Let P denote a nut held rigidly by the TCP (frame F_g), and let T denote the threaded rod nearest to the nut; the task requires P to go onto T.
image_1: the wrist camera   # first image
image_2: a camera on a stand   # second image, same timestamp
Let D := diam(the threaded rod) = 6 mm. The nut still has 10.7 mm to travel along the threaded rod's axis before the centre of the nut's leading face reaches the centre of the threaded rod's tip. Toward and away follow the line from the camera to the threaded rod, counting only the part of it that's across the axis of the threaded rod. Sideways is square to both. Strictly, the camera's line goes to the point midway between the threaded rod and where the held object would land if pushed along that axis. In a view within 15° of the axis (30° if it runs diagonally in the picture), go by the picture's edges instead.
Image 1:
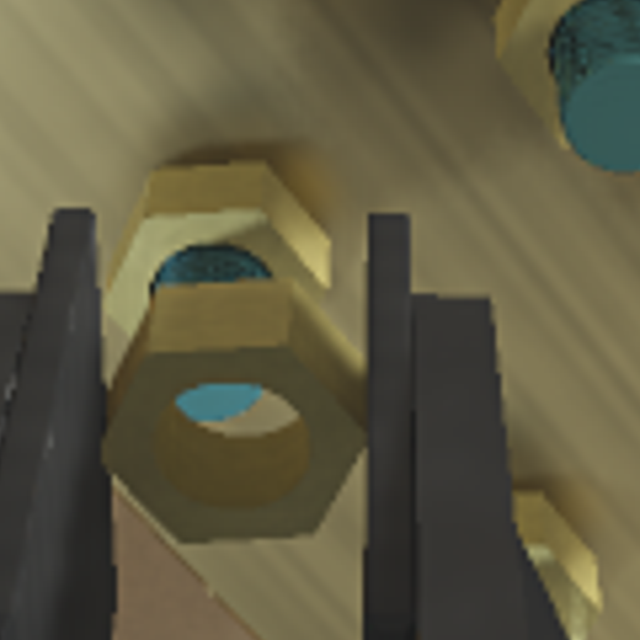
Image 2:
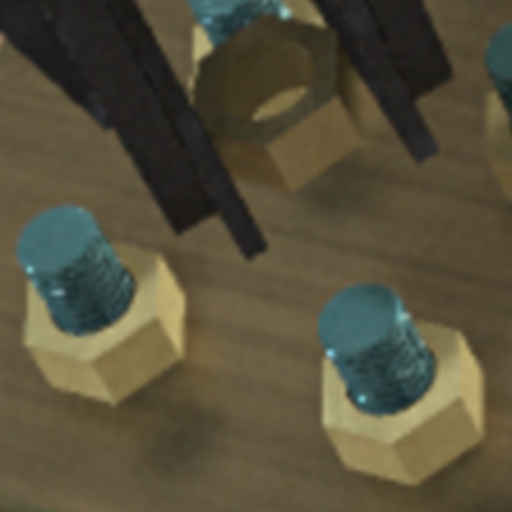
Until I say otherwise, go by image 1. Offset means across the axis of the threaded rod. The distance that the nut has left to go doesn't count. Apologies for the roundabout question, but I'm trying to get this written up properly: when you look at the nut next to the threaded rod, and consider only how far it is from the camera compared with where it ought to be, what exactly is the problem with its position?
It's too close to the camera

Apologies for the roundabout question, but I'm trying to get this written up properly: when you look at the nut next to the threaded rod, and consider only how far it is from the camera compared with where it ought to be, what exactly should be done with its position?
Move it farther from the camera

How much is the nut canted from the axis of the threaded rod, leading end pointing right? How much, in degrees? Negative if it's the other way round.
+1

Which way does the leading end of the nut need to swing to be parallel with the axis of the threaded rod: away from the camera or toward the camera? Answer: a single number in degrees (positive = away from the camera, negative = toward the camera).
+2

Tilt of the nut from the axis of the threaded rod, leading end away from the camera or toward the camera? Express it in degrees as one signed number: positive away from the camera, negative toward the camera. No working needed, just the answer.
-2

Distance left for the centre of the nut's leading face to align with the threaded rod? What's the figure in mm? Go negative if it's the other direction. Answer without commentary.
+2

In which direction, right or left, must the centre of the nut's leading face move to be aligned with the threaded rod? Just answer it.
Left
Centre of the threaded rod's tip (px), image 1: (206, 372)
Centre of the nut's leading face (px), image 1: (241, 374)
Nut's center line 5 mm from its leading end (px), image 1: (232, 445)
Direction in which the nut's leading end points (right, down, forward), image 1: [-0.02, -0.56, 0.83]
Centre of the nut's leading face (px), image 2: (293, 128)
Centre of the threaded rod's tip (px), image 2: (358, 316)
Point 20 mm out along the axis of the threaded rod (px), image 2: (252, 118)
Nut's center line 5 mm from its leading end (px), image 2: (266, 79)
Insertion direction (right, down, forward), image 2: [0.27, 0.53, 0.81]
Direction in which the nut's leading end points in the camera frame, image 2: [0.27, 0.49, 0.83]
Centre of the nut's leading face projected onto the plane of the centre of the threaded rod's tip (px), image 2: (348, 232)
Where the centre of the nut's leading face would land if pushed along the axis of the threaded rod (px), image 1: (253, 244)
